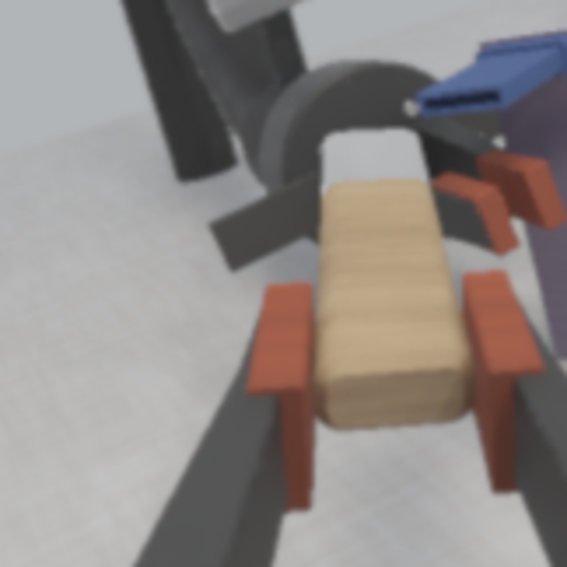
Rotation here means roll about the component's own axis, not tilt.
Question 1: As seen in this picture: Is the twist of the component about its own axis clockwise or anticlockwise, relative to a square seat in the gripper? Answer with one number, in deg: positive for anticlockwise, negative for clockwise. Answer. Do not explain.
0
